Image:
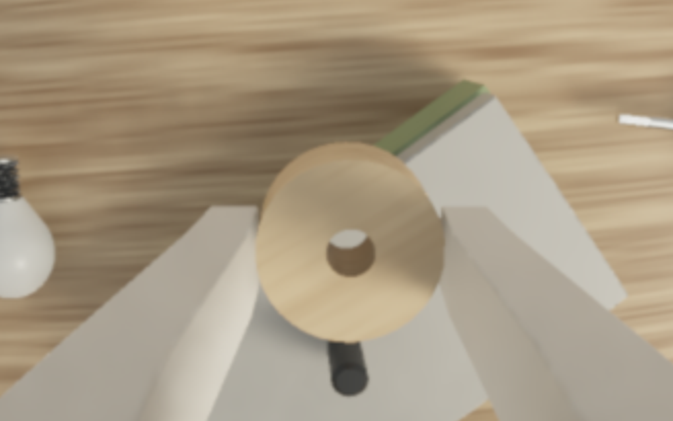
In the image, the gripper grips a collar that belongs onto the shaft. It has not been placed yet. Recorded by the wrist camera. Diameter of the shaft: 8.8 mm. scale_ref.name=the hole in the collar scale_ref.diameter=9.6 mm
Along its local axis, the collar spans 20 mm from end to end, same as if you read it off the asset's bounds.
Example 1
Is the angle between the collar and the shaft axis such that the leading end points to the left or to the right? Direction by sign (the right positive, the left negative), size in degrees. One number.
2

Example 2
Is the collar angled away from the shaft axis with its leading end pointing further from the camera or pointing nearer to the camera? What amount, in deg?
2° nearer

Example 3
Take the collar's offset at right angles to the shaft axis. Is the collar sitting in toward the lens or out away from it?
in

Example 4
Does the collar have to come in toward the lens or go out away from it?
out

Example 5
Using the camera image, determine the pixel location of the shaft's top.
x=350, y=381

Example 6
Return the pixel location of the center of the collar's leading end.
x=346, y=226

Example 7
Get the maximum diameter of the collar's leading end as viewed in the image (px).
171

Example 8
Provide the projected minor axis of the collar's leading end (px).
163

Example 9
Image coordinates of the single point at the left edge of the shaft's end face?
x=336, y=384

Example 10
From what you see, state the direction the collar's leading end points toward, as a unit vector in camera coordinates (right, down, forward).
[-0.03, -0.12, 0.99]

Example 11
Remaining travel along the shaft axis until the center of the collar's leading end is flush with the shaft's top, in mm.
6 mm

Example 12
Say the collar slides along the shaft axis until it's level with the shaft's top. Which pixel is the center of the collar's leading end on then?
x=344, y=220

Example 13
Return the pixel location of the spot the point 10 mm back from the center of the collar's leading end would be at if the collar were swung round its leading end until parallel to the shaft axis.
x=349, y=237
